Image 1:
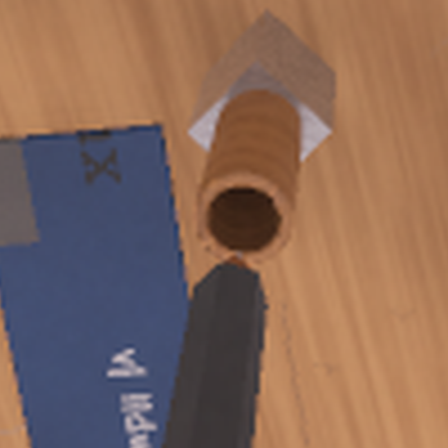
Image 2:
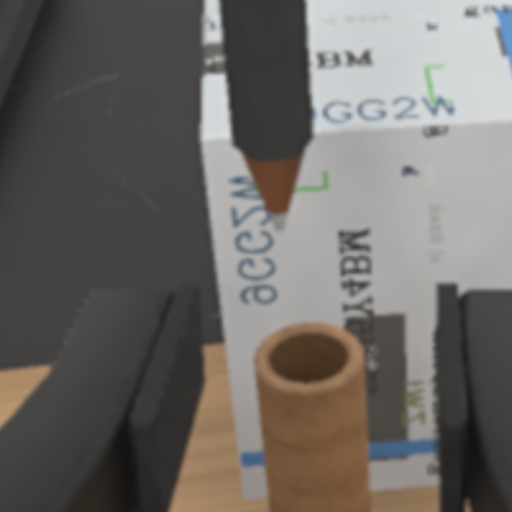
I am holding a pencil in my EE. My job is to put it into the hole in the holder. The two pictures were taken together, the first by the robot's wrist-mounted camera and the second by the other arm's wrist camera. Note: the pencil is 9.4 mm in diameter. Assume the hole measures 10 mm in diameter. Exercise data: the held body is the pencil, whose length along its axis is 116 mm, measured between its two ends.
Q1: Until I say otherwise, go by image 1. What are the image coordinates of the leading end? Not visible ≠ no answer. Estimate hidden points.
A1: (237, 256)
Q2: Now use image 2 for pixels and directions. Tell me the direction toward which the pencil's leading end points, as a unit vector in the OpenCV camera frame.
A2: [0.01, 0.77, 0.64]
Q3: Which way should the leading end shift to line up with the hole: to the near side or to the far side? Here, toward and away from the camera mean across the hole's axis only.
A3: near side
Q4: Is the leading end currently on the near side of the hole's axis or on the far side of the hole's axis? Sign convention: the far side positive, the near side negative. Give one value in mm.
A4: 1
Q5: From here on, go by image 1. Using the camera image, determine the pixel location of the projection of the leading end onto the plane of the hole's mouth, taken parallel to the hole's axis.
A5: (246, 204)
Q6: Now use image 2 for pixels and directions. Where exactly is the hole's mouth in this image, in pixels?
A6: (308, 354)
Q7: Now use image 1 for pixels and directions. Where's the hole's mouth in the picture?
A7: (243, 220)
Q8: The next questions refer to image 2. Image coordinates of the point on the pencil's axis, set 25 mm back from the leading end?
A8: (265, 39)
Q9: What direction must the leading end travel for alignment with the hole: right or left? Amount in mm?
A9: right, 2 mm
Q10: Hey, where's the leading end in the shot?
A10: (279, 229)
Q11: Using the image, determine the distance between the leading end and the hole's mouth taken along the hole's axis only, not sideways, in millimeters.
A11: 19 mm
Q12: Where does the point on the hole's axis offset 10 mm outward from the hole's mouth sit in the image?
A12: (303, 292)
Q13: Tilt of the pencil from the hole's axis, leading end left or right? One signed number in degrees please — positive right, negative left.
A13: -1
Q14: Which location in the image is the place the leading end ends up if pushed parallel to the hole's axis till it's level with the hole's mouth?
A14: (289, 351)
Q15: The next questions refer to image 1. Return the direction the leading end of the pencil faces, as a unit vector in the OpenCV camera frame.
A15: [-0.02, -0.46, 0.89]
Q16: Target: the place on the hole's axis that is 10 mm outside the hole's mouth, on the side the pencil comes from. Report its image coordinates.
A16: (238, 247)
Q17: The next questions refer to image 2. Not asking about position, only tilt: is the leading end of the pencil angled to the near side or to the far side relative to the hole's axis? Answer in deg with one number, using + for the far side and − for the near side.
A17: -1
